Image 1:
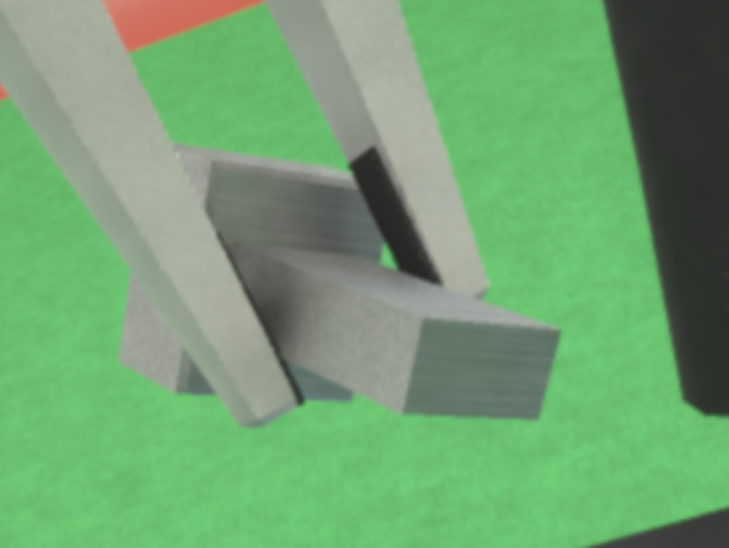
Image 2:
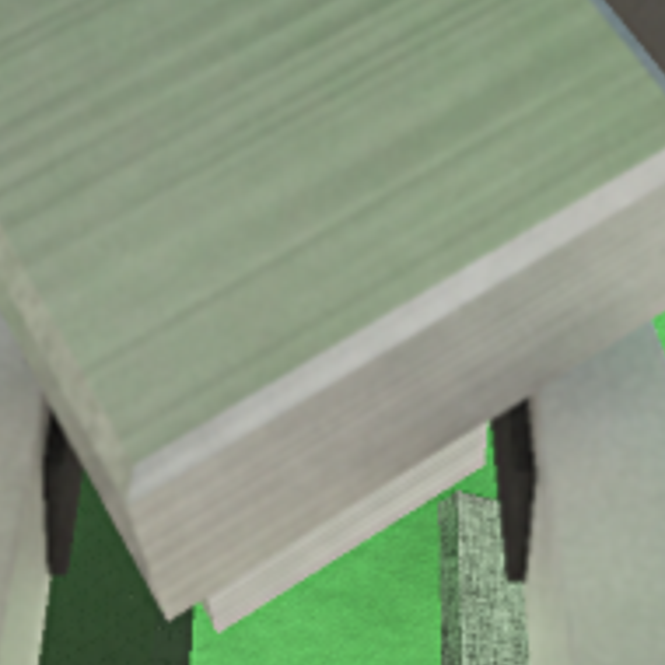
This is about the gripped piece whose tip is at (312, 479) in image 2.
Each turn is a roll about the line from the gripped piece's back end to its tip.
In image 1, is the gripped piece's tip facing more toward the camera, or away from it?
toward
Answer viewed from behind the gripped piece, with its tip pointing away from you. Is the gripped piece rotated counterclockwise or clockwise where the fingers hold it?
counterclockwise
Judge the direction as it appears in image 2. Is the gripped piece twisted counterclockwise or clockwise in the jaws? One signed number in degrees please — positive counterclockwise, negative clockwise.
32
